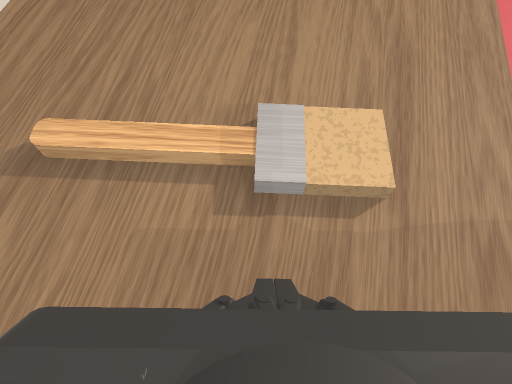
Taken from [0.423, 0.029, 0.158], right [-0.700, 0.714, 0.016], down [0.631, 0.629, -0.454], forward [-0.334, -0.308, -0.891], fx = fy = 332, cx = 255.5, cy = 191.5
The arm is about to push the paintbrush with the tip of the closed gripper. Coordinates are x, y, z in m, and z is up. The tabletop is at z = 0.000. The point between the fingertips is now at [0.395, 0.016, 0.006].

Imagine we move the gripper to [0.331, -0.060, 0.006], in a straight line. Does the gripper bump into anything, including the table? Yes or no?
Yes

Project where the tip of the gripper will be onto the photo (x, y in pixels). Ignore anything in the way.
[252, 114]
